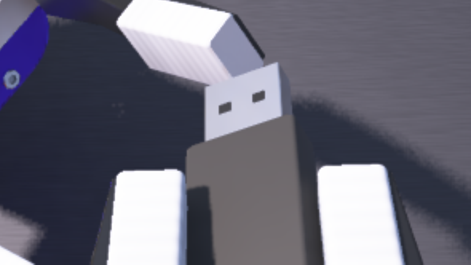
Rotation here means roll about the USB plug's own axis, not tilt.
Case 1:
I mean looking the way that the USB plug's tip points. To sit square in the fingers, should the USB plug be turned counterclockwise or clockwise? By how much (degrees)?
23° clockwise
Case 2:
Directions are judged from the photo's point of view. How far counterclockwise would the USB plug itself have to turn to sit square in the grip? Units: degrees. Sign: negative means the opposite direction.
-23
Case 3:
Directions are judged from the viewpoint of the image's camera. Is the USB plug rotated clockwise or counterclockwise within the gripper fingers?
counterclockwise
